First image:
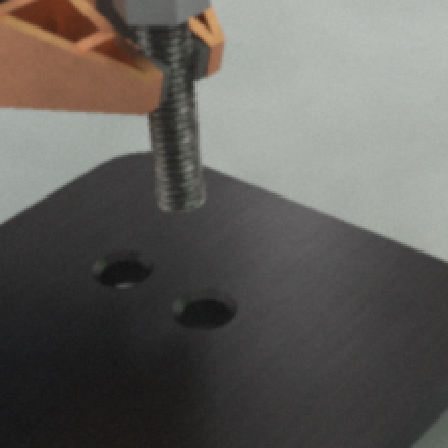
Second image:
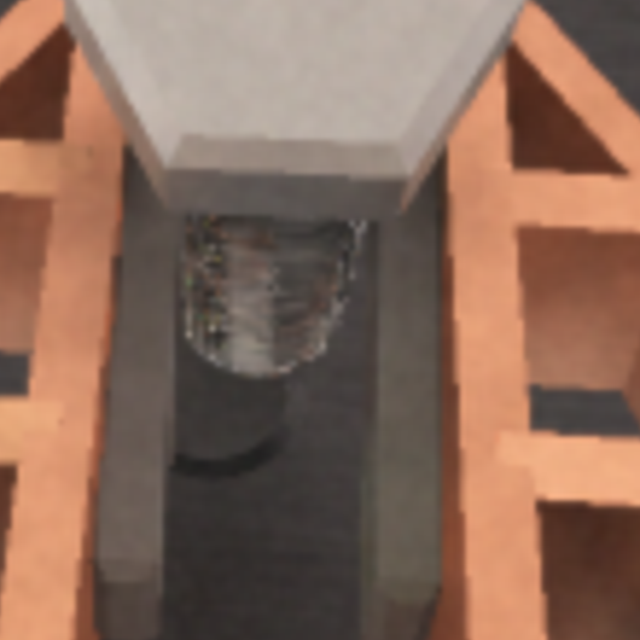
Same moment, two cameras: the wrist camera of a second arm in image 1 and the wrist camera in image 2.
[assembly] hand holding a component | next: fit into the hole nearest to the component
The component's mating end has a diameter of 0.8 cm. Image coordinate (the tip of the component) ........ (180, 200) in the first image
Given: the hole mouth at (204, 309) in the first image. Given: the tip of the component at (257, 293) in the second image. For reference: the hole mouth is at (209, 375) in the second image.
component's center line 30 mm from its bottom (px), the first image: (164, 29)
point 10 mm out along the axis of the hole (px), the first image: (200, 262)
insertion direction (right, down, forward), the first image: [0.07, 0.83, 0.55]
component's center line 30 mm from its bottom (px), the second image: (283, 68)
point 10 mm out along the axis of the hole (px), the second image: (211, 331)
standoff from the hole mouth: 23.0 mm
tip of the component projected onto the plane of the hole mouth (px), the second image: (245, 399)
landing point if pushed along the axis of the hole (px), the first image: (191, 312)
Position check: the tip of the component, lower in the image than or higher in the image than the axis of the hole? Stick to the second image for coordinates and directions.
lower
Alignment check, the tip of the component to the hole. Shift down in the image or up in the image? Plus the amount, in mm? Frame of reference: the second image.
up, 1.4 mm
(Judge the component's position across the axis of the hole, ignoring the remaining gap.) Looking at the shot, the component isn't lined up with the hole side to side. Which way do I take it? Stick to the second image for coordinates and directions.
Left
